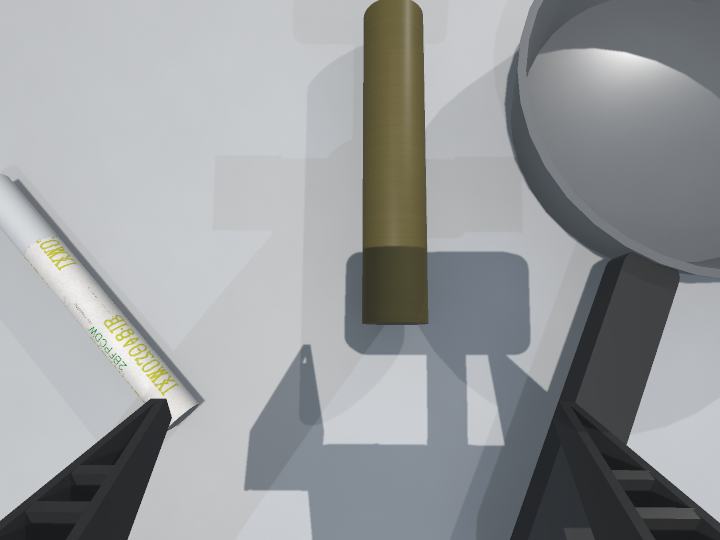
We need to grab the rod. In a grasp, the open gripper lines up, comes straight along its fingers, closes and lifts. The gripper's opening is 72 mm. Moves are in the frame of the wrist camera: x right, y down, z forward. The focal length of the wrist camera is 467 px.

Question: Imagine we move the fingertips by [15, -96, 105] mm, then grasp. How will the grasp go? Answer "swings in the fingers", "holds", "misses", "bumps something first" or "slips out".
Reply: misses
